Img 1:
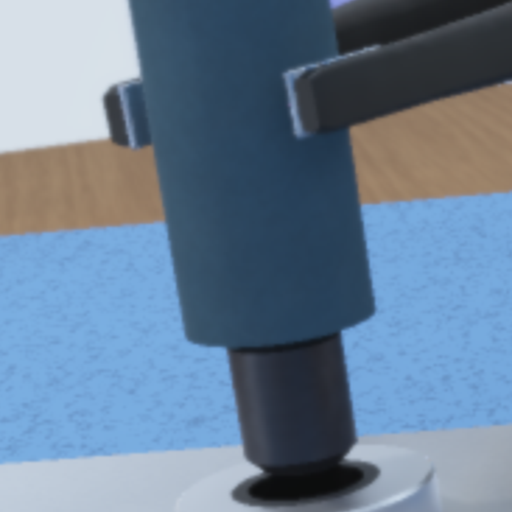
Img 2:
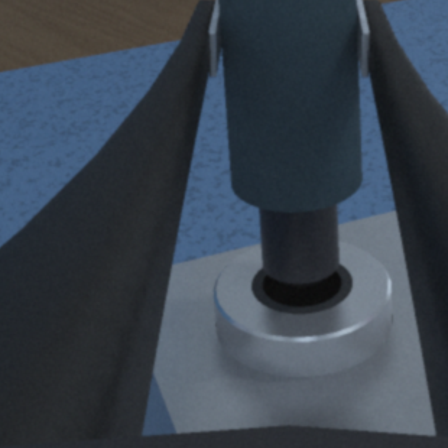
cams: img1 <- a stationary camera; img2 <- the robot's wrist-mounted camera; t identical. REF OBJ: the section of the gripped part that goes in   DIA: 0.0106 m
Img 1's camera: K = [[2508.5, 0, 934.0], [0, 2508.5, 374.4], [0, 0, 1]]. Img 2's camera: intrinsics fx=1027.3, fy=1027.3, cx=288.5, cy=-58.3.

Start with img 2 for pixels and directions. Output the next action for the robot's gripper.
It's lined up and straight, so guide it straight in.
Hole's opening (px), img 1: (306, 482)
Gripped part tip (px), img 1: (303, 463)
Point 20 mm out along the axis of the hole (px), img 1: (273, 279)
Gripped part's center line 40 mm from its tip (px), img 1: (237, 46)
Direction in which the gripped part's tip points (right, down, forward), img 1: [0.08, 0.96, 0.27]
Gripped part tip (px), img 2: (301, 271)
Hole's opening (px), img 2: (302, 283)
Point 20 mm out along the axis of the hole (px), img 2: (295, 150)
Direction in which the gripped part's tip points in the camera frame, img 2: [0.05, 0.97, 0.25]
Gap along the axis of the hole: 2 mm
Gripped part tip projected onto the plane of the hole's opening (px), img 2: (302, 283)
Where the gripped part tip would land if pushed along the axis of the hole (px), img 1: (306, 482)
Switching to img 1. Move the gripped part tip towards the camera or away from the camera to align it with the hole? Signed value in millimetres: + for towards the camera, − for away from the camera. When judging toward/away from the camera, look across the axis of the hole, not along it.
0
